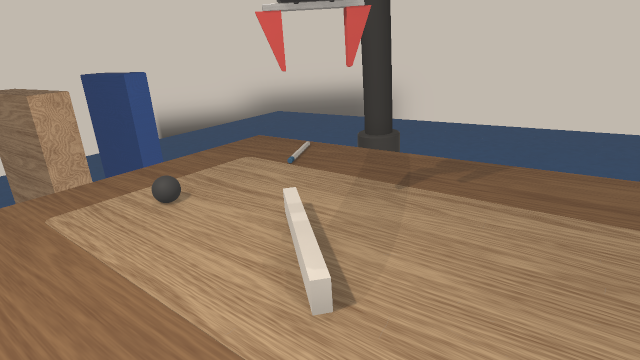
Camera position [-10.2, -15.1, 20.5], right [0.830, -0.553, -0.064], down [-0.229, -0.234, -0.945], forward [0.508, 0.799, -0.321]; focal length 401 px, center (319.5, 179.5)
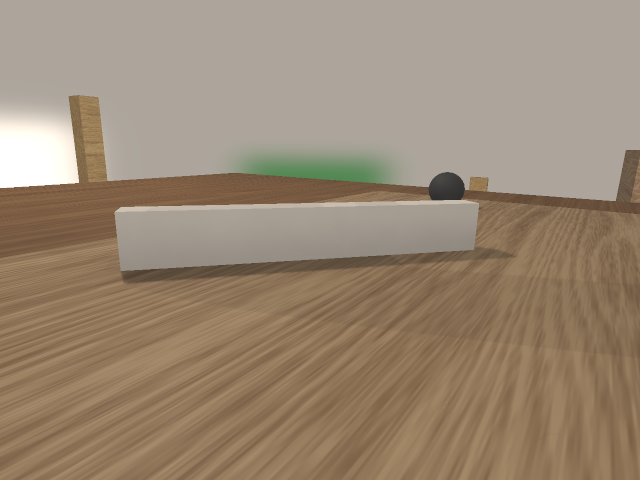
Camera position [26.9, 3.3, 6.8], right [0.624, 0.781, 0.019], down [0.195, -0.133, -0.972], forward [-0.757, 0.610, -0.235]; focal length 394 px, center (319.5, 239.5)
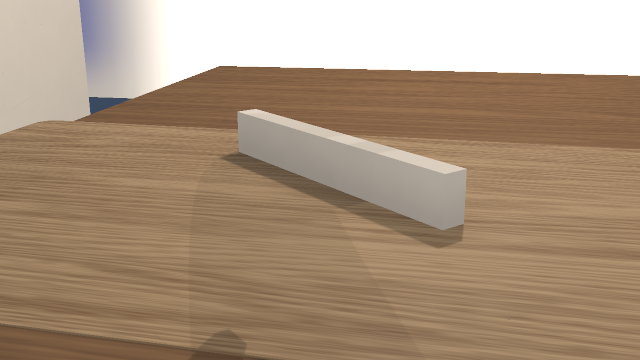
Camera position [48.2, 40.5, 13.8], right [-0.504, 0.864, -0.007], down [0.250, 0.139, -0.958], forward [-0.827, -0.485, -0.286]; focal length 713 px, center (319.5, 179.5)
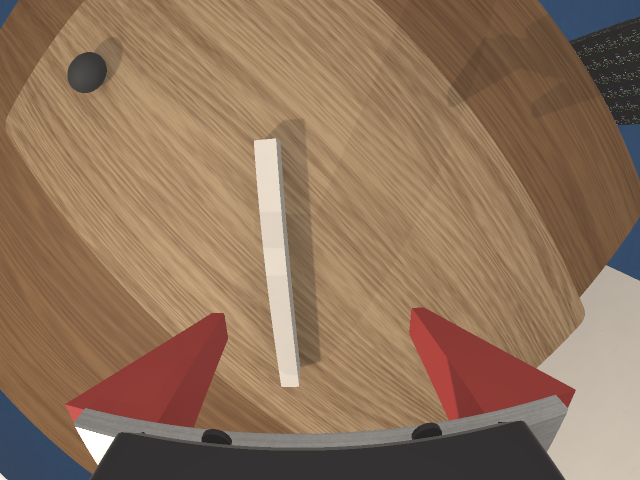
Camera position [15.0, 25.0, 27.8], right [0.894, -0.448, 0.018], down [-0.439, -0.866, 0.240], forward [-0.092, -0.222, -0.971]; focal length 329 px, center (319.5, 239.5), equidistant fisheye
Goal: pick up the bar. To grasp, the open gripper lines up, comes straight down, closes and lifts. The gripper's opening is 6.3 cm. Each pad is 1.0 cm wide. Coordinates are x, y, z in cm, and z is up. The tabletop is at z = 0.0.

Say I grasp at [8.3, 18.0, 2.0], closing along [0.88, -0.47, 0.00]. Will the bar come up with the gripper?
Yes.
